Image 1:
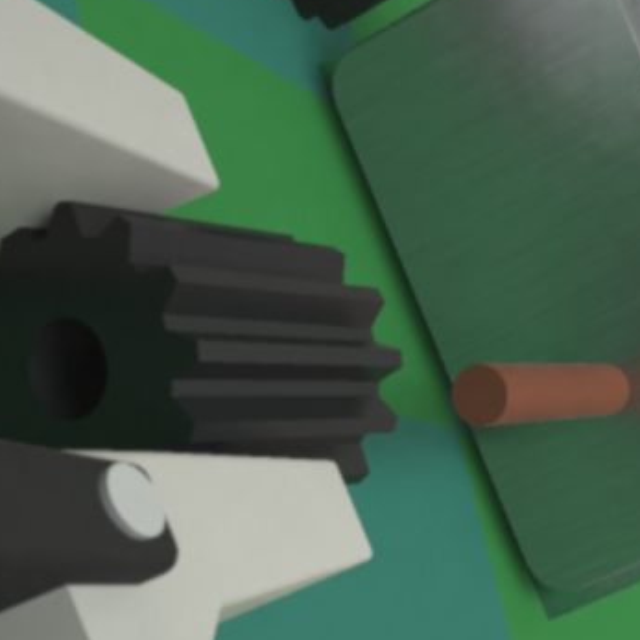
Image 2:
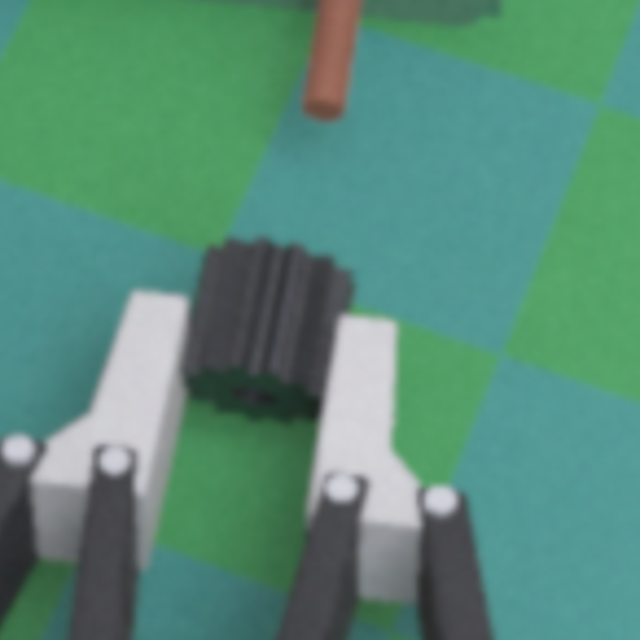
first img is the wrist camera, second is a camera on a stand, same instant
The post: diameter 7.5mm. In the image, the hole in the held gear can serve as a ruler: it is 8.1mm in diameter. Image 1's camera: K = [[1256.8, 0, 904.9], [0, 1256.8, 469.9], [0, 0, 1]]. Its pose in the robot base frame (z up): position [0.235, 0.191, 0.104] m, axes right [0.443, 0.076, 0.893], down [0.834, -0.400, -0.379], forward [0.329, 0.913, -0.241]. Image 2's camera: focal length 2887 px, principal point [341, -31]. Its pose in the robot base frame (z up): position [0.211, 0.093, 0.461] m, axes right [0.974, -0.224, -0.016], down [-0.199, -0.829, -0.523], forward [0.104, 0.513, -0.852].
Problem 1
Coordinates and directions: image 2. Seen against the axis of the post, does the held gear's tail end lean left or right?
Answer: Left
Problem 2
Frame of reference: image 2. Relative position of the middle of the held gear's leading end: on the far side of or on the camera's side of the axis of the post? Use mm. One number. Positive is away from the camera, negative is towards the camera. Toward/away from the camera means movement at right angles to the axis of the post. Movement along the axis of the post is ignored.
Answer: 0
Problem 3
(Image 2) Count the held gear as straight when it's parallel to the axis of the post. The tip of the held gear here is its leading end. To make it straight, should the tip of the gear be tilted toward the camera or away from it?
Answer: The tip should be tilted 3.3° away from the camera.
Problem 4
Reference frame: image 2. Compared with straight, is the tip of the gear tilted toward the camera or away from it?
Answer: The tip is tilted 3.3° toward the camera.
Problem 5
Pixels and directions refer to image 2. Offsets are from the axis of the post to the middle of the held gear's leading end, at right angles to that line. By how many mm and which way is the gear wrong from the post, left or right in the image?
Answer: 3 mm left
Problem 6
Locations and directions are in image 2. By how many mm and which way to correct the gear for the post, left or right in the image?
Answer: 3 mm right
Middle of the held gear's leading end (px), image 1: [288, 373]
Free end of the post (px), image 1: [479, 394]
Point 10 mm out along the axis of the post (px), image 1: [429, 397]
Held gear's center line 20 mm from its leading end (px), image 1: [99, 369]
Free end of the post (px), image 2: [323, 110]
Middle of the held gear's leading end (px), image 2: [279, 268]
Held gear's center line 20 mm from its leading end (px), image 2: [256, 380]
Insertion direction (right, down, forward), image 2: [0.13, -0.85, 0.52]
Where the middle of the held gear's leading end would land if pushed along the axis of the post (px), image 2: [305, 109]
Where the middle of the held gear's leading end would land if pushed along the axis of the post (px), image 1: [469, 371]
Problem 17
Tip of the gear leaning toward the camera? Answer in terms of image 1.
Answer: Yes
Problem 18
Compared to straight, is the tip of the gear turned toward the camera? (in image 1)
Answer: Yes
